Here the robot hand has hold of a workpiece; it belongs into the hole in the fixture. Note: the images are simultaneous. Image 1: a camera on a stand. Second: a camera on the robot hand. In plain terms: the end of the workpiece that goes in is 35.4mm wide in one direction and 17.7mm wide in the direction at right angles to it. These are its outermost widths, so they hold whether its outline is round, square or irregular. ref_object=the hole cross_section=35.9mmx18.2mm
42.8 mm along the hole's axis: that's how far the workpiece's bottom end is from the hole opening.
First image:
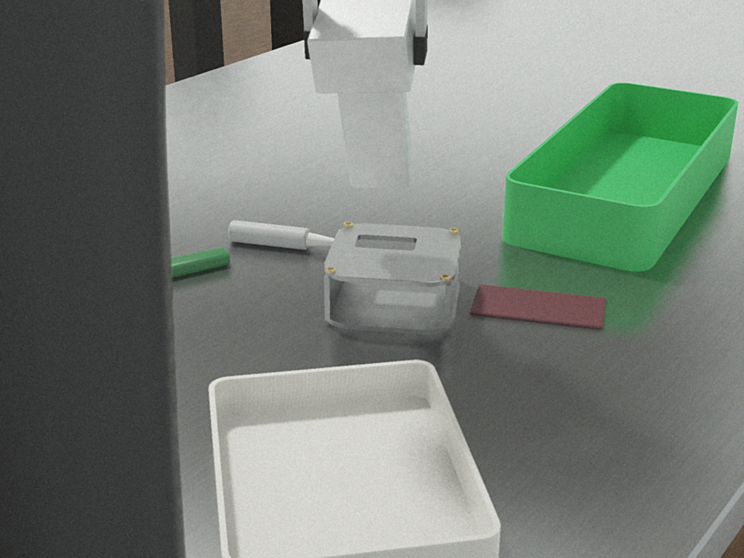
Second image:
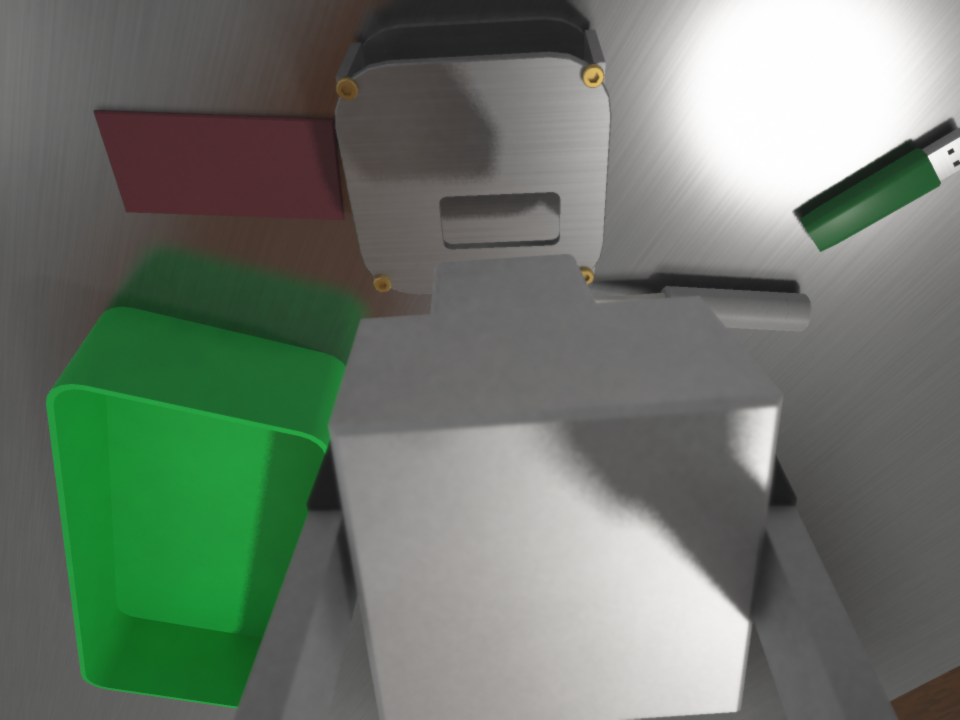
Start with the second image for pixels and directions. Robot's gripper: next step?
Swing the workpiece's back end 3° left and 16° away from the camera, pivoting on its tip. Move the workpiece 1.5 mm left and 4.9 mm away from the camera. Then slide it straight in.
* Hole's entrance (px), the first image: [385, 242]
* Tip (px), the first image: [382, 178]
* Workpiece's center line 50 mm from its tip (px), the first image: [373, 104]
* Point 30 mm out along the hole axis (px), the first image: [386, 195]
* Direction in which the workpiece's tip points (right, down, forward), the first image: [0.10, 0.74, 0.66]
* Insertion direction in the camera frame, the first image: [0.00, 0.89, 0.46]
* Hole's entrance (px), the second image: [500, 221]
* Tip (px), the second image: [506, 291]
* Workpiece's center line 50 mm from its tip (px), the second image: [522, 382]
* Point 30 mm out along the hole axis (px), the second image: [500, 278]
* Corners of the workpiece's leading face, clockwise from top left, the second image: [433, 262], [575, 253], [576, 319], [439, 328]
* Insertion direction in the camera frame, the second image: [0.02, -0.66, 0.75]
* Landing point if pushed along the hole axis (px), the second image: [505, 207]
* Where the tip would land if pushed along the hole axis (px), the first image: [382, 245]

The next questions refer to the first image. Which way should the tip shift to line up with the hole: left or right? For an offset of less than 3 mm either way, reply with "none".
none
